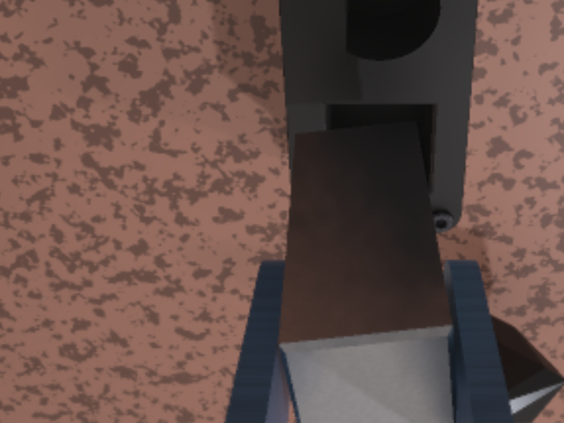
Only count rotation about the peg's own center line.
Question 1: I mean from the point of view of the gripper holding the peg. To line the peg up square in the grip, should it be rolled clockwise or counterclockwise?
clockwise
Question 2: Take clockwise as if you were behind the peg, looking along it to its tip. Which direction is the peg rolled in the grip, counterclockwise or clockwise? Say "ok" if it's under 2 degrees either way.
counterclockwise
